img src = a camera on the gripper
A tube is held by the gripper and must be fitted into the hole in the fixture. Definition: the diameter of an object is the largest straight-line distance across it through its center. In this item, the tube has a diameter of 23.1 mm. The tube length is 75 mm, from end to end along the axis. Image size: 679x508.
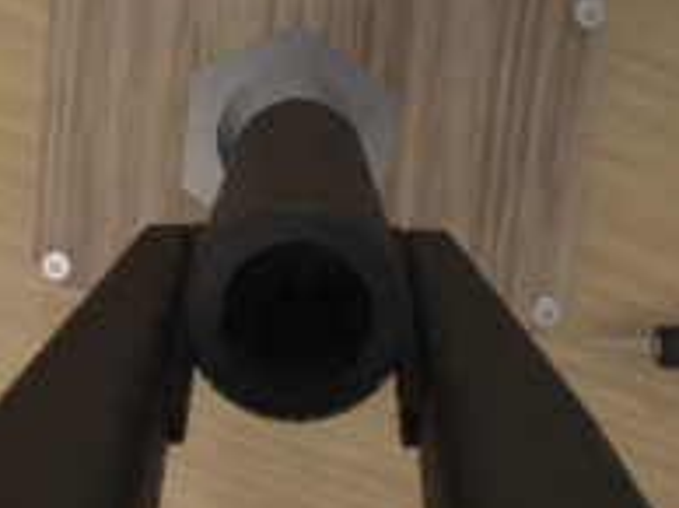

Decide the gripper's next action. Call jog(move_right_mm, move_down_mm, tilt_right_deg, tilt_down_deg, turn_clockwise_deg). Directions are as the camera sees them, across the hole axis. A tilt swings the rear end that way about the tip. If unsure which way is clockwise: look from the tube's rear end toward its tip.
jog(-2.2, 0.5, 0, 0, 0)

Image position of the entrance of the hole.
(287, 140)

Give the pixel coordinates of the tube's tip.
(298, 165)

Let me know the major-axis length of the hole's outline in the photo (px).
143 px

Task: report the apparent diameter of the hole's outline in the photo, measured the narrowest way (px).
139 px

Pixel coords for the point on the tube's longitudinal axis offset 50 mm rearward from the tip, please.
(297, 247)

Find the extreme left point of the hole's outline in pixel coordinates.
(216, 140)

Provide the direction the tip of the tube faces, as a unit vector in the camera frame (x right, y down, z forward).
[-0.01, -0.16, 0.99]

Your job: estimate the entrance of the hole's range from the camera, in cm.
20.4 cm

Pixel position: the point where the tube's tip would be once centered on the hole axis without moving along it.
(285, 167)

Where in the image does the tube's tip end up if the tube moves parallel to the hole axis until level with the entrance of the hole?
(299, 138)
